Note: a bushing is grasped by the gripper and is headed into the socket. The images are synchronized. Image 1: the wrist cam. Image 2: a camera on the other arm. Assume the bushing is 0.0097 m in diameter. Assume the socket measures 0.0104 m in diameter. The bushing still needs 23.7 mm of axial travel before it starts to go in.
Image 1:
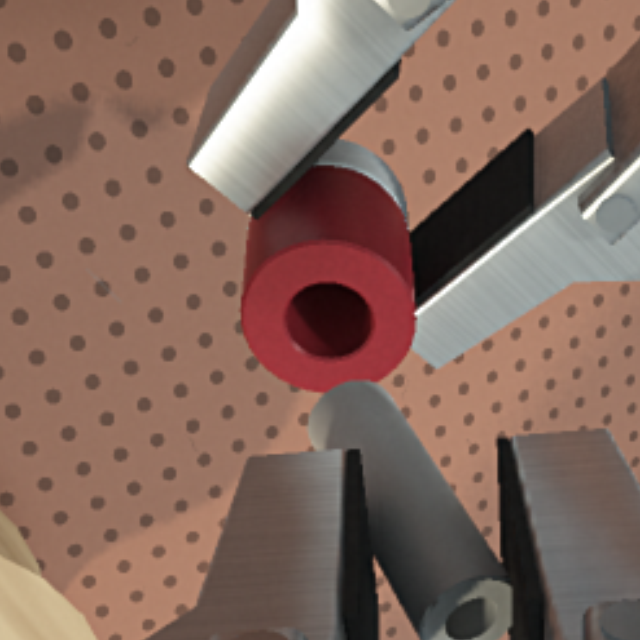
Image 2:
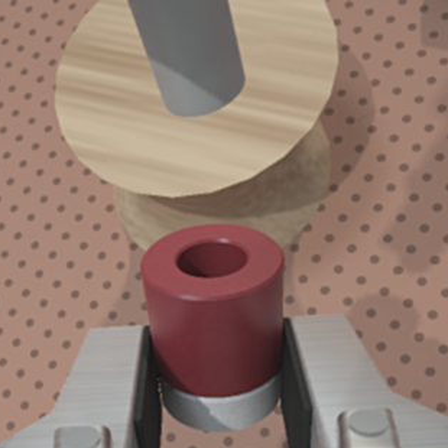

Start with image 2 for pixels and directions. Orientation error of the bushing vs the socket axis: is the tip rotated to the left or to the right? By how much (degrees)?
12° right
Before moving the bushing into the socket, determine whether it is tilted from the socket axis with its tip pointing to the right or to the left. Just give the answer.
Right
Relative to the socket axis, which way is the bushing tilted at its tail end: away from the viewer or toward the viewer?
Toward
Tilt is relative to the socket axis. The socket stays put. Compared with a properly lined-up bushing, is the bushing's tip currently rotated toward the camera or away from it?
The tip is rotated 15° away from the camera.
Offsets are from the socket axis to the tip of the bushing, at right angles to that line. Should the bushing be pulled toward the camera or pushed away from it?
pushed
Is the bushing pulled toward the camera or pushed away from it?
pulled
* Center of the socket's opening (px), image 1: [329, 322]
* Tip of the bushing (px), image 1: [351, 420]
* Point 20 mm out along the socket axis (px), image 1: [328, 426]
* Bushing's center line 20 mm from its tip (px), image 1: [422, 538]
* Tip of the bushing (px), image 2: [203, 88]
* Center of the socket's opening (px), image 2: [211, 257]
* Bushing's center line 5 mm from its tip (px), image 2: [191, 44]
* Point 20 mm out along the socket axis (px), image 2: [201, 109]
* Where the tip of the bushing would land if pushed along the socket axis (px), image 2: [216, 272]
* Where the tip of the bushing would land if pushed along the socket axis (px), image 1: [349, 297]
